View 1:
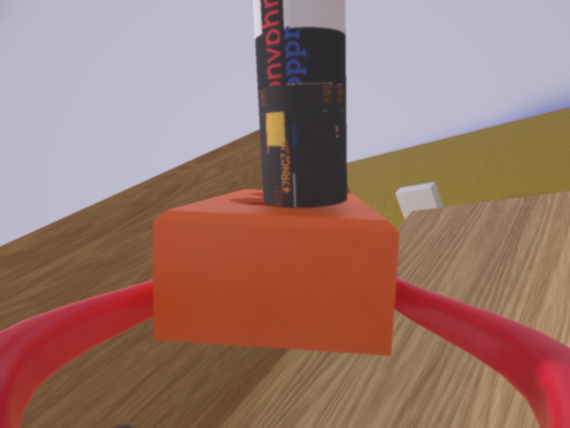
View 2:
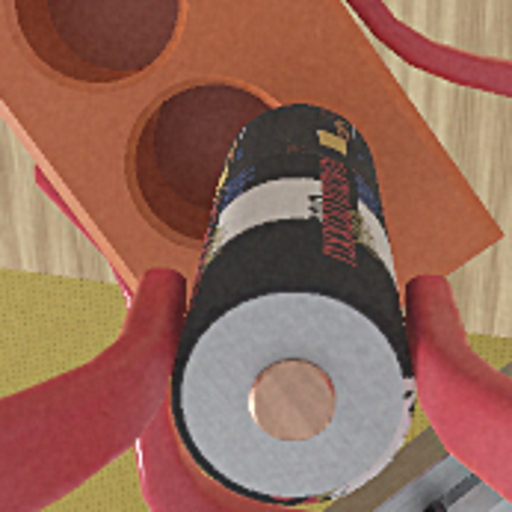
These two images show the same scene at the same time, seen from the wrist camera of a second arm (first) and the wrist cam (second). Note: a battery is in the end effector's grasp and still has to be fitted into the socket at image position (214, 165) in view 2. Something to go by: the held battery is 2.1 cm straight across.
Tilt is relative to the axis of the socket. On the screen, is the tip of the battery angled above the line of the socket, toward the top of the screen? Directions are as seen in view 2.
Yes
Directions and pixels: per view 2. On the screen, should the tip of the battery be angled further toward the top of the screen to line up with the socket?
No
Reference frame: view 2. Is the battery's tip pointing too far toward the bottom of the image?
No
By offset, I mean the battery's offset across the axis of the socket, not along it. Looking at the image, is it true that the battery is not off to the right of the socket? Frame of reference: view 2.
No
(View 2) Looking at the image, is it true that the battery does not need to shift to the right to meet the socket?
Yes
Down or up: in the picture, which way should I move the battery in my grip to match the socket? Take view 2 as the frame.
up
